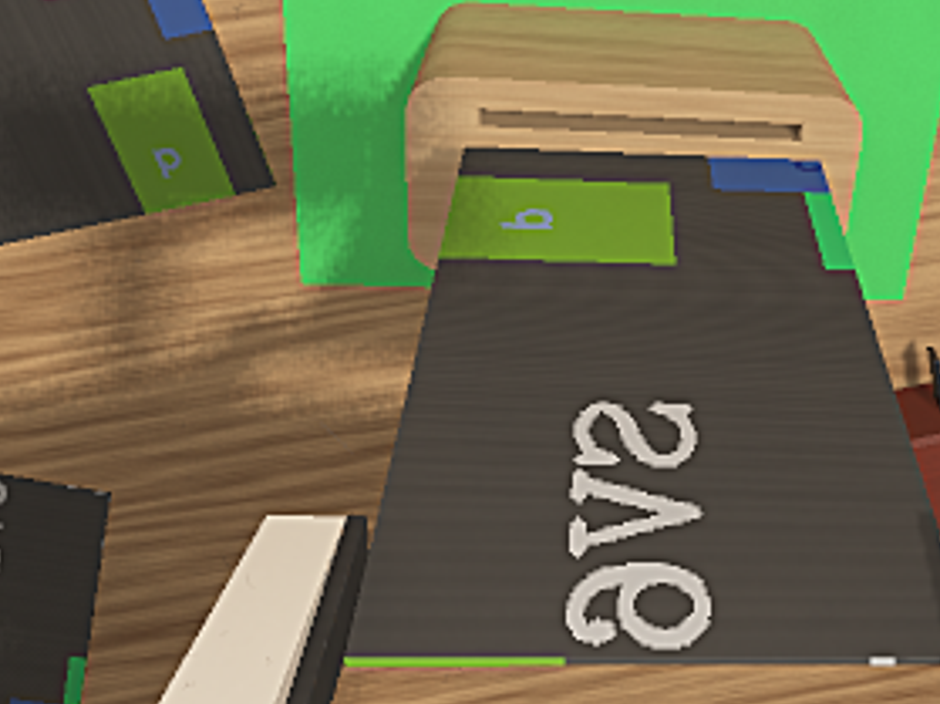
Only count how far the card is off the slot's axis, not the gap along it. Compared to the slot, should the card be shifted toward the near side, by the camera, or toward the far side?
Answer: Toward the far side, 6 mm.
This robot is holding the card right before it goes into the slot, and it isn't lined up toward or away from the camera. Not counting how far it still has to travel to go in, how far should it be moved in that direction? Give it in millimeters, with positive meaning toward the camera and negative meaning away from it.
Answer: -6 mm
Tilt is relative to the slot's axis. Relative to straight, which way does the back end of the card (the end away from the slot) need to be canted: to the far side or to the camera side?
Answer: Camera side
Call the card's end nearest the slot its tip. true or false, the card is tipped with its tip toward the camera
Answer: true
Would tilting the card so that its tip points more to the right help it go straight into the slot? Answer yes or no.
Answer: no
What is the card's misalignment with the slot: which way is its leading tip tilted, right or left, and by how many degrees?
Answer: Right, 2 degrees
